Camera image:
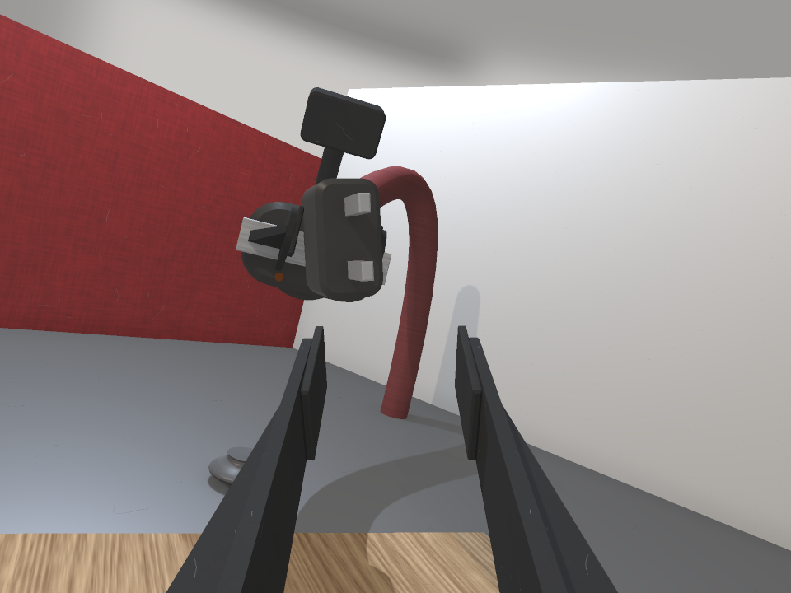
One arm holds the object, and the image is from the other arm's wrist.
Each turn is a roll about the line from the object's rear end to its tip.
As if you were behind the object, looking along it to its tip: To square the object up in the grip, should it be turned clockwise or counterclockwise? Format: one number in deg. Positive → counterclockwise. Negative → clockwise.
+16
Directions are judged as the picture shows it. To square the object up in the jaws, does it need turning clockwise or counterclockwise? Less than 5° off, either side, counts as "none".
Clockwise
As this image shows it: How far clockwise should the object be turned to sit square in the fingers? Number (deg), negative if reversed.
+16
